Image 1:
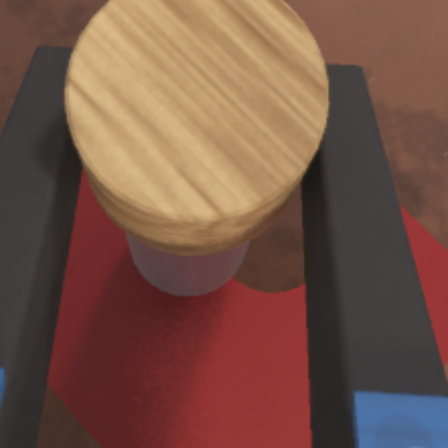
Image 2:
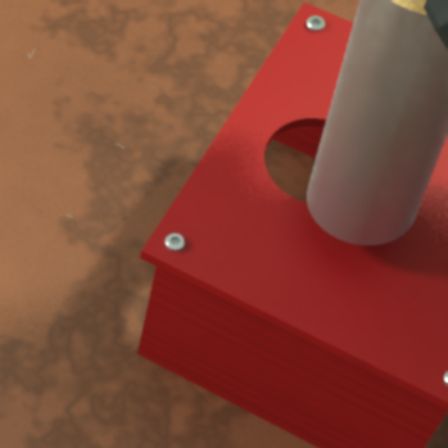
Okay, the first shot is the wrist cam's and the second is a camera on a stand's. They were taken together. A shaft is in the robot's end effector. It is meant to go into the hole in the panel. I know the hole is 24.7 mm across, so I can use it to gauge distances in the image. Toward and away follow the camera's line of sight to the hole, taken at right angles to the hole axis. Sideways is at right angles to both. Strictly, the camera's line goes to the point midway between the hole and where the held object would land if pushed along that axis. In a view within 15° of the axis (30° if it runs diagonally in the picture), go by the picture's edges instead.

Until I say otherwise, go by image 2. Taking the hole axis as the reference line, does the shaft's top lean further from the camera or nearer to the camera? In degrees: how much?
Further, 1.2°
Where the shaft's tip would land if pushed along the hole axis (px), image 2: [354, 219]
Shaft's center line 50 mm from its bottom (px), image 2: [413, 46]
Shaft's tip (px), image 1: [187, 235]
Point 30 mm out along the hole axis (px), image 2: [347, 77]
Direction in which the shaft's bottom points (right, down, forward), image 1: [-0.01, 0.35, 0.94]
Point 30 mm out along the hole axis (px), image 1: [278, 207]
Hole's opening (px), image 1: [271, 231]

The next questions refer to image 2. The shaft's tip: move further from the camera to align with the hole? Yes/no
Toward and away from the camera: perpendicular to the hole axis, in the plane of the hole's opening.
Yes
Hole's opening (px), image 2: [318, 160]
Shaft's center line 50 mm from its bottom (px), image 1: [191, 182]
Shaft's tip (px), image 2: [361, 200]

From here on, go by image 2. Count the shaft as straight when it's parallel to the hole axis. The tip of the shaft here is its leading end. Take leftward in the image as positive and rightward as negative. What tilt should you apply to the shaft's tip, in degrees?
2.5°
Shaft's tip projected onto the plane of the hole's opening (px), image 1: [189, 240]

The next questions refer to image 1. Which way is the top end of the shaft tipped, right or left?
It's tipped right.

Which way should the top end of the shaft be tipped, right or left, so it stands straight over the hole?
It should be tipped left.
